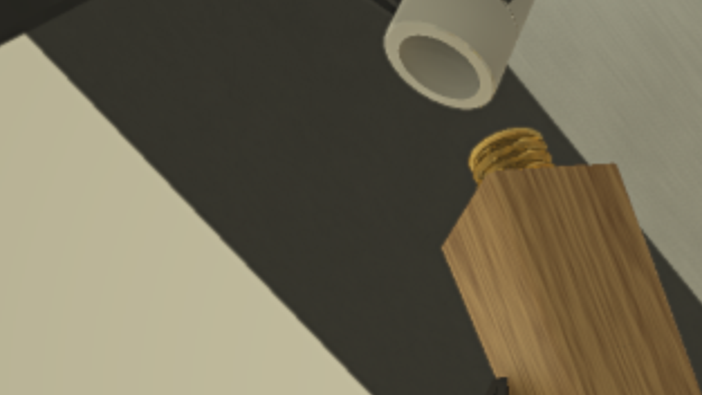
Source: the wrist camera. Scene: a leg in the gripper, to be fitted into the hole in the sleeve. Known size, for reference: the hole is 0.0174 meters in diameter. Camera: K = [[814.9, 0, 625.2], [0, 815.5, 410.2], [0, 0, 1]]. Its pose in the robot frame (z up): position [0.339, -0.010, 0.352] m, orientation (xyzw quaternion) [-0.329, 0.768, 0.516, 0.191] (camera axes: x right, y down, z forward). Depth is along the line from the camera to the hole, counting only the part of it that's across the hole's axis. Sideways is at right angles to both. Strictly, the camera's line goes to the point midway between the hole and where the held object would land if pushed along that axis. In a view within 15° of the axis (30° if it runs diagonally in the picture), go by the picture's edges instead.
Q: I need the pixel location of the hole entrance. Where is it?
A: (439, 68)
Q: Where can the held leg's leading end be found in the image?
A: (505, 149)
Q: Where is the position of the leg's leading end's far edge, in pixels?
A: (497, 169)
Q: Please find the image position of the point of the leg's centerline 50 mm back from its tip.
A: (595, 379)
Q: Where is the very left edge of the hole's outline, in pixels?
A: (399, 46)
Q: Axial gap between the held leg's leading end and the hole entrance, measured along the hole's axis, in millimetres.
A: 13.7 mm
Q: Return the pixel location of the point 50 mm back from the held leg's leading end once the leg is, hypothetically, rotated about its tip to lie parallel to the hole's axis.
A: (411, 374)
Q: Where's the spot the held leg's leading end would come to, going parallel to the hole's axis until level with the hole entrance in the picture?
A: (528, 95)
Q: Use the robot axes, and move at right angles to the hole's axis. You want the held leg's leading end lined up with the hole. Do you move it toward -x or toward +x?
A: +x
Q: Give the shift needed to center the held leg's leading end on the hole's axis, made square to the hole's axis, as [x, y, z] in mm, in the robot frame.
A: [16.9, 4.6, 7.5]
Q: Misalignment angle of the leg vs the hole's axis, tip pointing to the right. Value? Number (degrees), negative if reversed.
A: -39
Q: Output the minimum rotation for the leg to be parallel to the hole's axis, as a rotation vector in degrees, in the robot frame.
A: [-2, 39, -2]
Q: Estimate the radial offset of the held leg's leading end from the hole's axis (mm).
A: 19.0 mm
